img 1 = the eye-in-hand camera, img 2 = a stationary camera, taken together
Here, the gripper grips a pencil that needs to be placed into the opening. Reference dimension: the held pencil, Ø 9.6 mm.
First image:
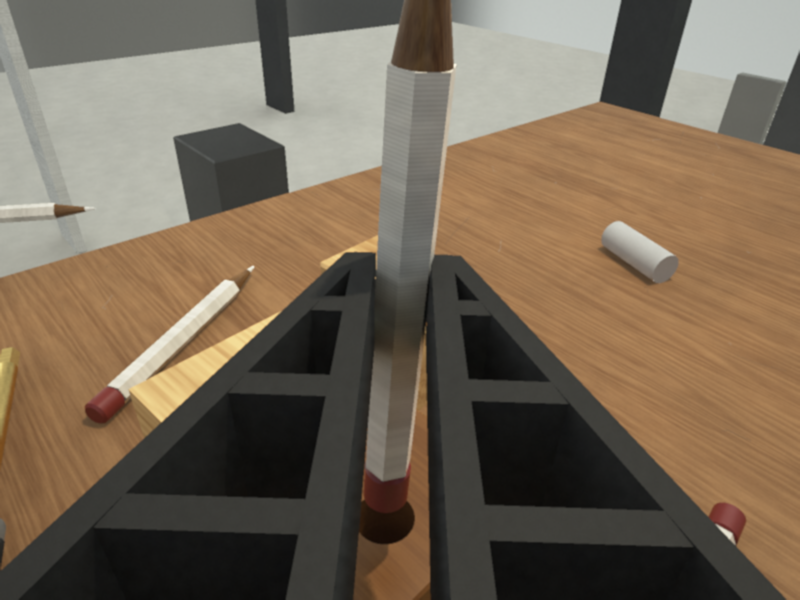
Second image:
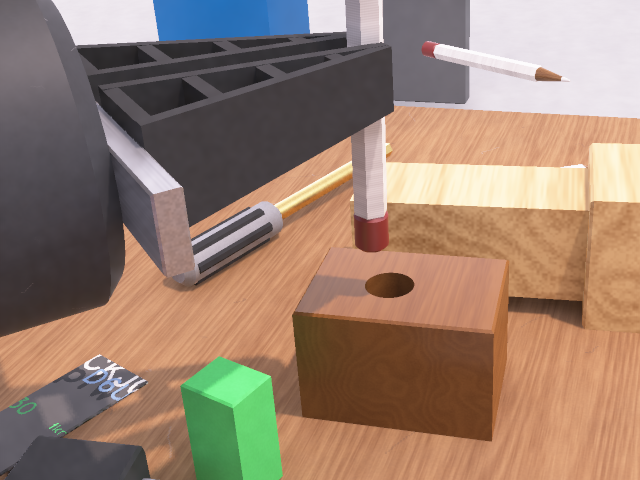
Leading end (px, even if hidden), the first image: (385,496)
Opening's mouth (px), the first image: (384,517)
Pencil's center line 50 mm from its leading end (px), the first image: (401,310)
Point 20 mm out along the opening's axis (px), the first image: (385,461)
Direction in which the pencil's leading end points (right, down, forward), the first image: [-0.07, 0.81, 0.58]
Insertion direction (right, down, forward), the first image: [-0.03, 0.82, 0.57]
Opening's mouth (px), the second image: (389,285)
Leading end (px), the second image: (372,245)
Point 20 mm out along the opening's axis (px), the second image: (386,224)
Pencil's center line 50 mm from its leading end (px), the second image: (366,77)
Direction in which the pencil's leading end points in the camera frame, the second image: [0.06, 0.87, 0.50]
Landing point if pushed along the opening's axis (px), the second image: (374,290)
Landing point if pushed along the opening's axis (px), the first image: (384,536)
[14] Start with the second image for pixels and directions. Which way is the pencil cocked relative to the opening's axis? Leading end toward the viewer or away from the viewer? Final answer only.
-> Away
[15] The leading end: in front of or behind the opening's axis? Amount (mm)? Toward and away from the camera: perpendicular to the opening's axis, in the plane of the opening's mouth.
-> In front, 3 mm
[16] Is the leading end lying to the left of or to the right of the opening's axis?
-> Left
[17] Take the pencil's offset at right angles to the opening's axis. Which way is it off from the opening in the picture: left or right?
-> Left
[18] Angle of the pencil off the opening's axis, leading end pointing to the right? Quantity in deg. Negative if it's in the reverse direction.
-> -1
